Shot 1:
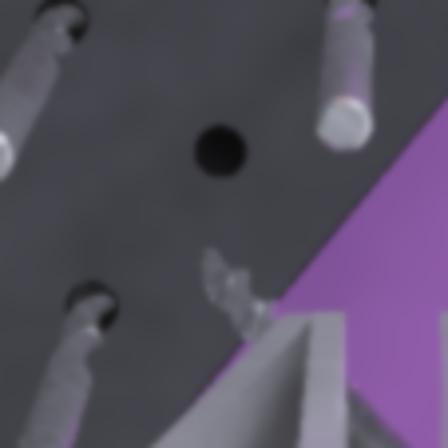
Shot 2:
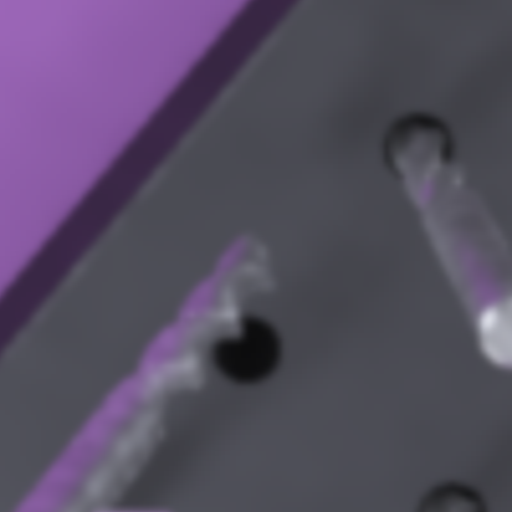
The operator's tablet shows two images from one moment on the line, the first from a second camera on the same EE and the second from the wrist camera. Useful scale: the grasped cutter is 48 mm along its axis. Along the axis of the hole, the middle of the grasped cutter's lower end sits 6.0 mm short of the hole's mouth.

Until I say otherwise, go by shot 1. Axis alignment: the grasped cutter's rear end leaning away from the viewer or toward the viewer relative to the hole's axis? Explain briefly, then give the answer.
Leading end at (214, 268)
30 mm back along its center line: (331, 400)
If it were straight, that would be at (182, 429)
The difference has a component of 52.4 px toward the viewer
At about 16.71 px/mm, that's 52.4 / 16.71 = 3.1 mm
Its rear end leans asin(3.1 / 30) = 6° that way, so its leading end points away from the viewer
So: toward

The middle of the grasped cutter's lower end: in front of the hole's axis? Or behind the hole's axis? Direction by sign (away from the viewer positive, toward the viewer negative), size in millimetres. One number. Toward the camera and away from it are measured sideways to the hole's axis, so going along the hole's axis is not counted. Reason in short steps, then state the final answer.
Shot 1: leading end at (214, 268), hole at (220, 151)
Shot 2: leading end at (256, 260), hole at (246, 349)
Let g be the gap along the axis, d the offset away from shot 1's camera, and s the offset to the right in shot 1
s ≈ 1.3 mm
In shot 1 it looks 7.9 mm out along the axis: 0.27 g + 0.96 d - 0.01 s = 7.9
In shot 2 it looks -4.4 mm out along the axis: 0.29 g - 0.86 d - 0.41 s = -4.4
Solving: g = 6.1 mm, d = 6.5 mm
So: 6.5

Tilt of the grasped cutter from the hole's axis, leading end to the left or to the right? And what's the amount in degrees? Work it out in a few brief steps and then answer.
Leading end at (214, 268)
30 mm back along its center line: (331, 400)
If it were straight, that would be at (182, 429)
The difference has a component of 140.9 px to the right
At about 17.0 px/mm, that's 140.9 / 17.0 = 8.3 mm
Its rear end leans asin(8.3 / 30) = 16° that way, so its leading end points to the left
So: left, 16°
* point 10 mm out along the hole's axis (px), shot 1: (211, 191)
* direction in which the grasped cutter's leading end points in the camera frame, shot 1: [-0.25, -0.02, 0.97]
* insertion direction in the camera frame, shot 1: [0.04, -0.06, 1.00]
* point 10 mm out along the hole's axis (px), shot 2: (260, 404)
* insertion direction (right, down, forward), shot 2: [0.04, -0.07, 1.00]
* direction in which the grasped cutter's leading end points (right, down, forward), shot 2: [0.33, -0.11, 0.94]
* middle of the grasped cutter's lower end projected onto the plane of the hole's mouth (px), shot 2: (249, 232)
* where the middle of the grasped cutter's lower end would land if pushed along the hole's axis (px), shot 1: (220, 242)

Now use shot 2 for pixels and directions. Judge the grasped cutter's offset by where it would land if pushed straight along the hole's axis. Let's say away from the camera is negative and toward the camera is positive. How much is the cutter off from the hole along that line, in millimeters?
+6.4 mm
